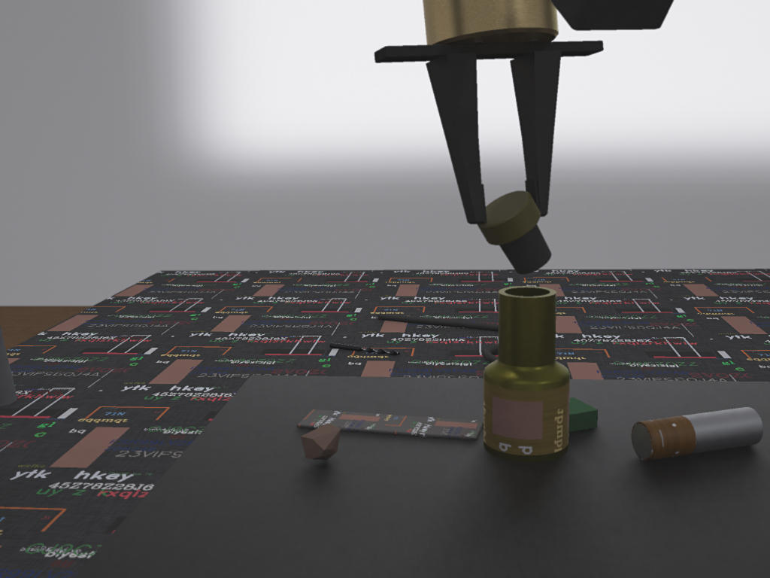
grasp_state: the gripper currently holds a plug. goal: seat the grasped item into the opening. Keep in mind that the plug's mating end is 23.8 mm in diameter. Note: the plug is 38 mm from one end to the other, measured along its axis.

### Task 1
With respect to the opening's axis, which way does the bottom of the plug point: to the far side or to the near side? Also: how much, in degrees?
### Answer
20° to the far side
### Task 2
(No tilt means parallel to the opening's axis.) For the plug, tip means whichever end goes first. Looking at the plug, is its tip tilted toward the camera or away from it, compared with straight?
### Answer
away
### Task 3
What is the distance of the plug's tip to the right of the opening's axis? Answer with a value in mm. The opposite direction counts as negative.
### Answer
3.2
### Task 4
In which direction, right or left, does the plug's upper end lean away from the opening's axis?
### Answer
Left
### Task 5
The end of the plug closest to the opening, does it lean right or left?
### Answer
It leans right.
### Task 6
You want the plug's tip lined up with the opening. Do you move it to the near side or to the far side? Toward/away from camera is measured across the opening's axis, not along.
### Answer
Near side
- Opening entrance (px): (527, 291)
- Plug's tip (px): (533, 261)
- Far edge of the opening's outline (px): (527, 287)
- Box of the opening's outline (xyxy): [504, 287, 550, 296]
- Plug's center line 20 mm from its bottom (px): (517, 233)
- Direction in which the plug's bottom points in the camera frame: [0.51, 0.77, 0.39]
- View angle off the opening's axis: 78°
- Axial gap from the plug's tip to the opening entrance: 12.9 mm
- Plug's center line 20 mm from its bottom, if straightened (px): (533, 226)
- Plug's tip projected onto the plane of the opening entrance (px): (533, 284)
